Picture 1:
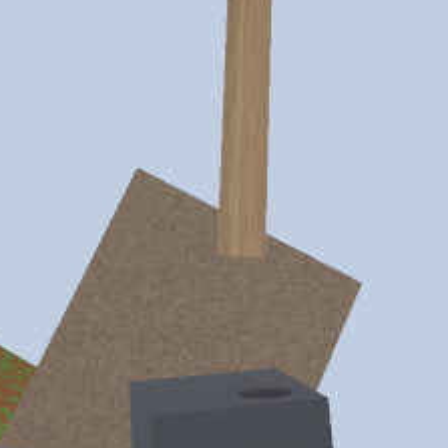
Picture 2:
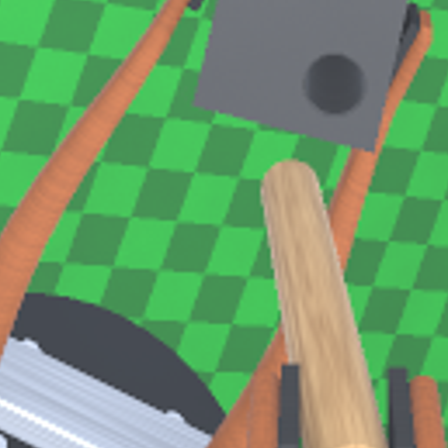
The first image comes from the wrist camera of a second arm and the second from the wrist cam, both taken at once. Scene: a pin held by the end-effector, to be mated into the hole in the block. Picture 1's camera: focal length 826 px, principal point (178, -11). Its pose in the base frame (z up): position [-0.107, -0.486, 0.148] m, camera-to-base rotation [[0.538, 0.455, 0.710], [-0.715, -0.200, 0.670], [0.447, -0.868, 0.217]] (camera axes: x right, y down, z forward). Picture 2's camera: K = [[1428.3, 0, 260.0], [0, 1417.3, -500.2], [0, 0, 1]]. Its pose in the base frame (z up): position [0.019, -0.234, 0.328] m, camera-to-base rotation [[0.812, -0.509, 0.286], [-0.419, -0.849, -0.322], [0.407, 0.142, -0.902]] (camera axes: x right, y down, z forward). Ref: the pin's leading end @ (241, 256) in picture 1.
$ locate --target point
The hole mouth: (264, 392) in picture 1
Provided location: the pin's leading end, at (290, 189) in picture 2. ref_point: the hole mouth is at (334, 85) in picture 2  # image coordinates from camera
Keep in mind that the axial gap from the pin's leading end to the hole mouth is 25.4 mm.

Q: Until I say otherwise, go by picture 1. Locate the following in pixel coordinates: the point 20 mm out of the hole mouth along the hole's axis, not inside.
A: (256, 281)
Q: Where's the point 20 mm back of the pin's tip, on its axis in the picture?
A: (244, 148)
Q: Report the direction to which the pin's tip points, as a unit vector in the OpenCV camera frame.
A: [-0.06, 0.95, -0.29]
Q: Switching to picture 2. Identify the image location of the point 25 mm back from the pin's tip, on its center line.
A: (306, 264)
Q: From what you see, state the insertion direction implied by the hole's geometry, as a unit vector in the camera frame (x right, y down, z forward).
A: [0.04, 0.08, 1.00]
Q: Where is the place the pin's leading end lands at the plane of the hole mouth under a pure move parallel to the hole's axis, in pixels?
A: (293, 130)
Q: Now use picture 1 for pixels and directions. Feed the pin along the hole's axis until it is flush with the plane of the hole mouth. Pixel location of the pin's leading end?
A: (251, 405)
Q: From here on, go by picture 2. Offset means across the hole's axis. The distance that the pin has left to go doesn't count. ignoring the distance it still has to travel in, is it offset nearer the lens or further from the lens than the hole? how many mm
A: further from the lens, 8.0 mm
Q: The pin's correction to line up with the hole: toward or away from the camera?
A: Toward
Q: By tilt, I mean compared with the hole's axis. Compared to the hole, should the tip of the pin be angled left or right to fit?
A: Right.
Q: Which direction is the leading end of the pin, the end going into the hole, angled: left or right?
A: left
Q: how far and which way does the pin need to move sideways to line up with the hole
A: 6.9 mm right
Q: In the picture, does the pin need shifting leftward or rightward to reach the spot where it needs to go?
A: It needs shifting rightward.
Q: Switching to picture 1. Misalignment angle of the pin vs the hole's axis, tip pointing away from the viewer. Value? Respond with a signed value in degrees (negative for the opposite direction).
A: -2
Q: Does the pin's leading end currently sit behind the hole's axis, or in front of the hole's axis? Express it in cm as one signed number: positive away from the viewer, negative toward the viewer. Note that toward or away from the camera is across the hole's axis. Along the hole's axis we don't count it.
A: -1.03
